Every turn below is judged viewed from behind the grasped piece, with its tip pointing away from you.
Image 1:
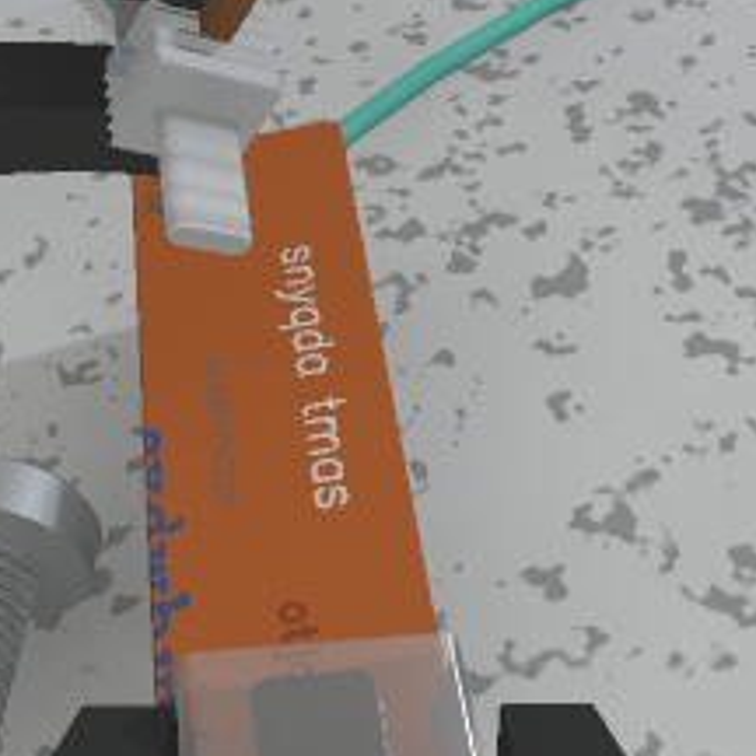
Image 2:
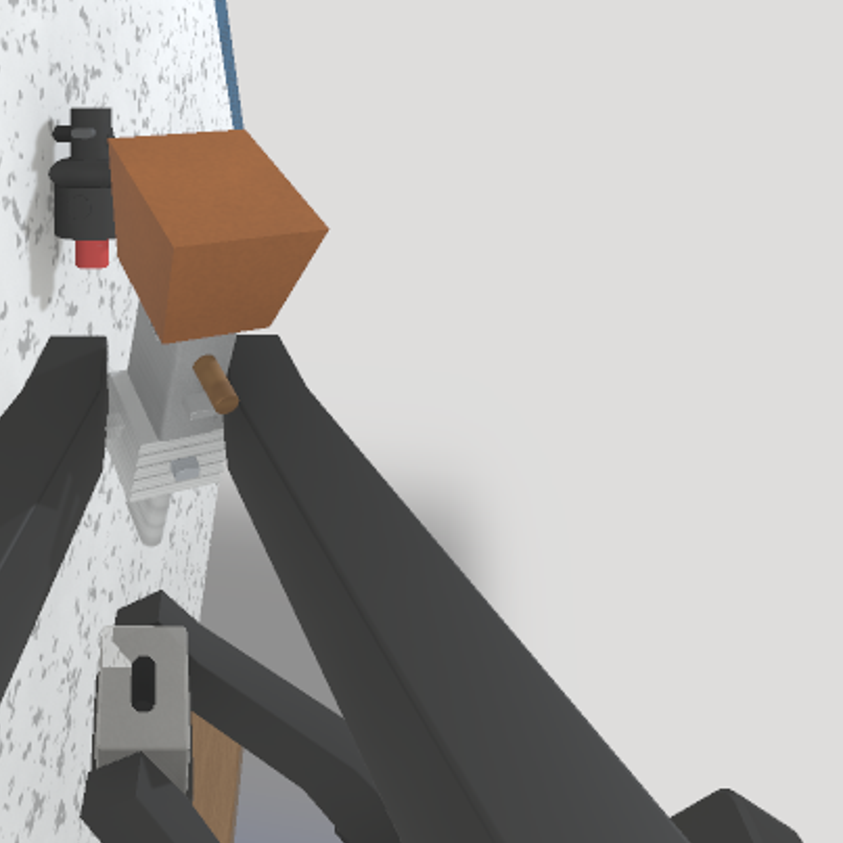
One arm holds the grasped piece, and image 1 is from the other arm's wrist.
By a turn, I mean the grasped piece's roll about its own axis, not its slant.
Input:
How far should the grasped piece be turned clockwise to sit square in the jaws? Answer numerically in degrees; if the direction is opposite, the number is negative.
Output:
21
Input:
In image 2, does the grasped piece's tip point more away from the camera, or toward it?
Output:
Away
